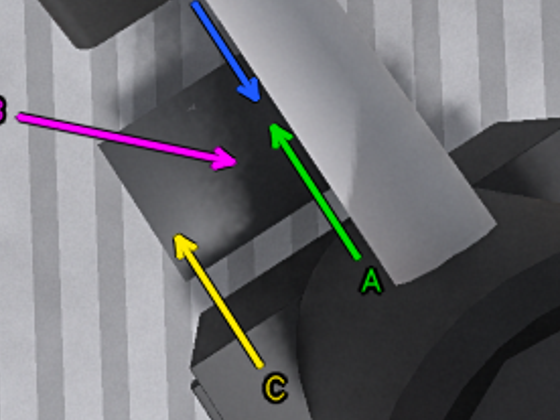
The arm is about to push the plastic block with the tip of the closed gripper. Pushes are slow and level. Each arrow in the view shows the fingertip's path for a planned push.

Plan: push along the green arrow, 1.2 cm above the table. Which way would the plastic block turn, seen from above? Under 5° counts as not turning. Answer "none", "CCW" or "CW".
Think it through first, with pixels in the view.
The push goes from (357, 257) to (273, 127).
In the view, it goes mostly up.
The center of mass is at (222, 159).
The push's line passes right of the center of mass.
Pushing up, right of the center of mass, turns it counterclockwise.
Answer: CCW
